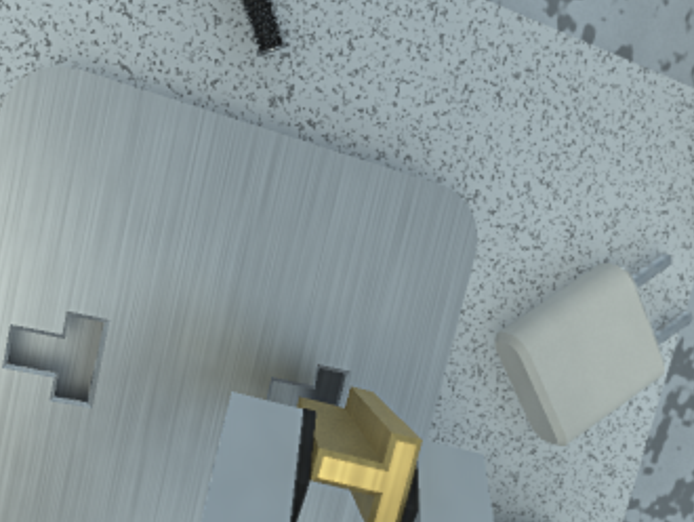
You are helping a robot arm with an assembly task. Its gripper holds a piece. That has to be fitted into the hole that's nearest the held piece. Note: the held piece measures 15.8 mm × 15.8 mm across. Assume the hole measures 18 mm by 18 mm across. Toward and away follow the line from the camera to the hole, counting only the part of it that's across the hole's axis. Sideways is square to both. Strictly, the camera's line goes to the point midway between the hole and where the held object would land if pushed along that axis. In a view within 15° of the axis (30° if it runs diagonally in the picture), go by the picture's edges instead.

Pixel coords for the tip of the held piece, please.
(329, 416)

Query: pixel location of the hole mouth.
(305, 403)

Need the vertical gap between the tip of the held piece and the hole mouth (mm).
13.9 mm

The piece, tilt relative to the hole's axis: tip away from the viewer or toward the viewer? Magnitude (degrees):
Away, 17 degrees

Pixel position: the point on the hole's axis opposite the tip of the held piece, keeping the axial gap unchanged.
(326, 415)

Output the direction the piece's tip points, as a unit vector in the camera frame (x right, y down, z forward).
[-0.11, -0.18, 0.98]

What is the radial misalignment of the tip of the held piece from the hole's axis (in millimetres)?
0.9 mm

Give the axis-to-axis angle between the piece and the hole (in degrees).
17 degrees
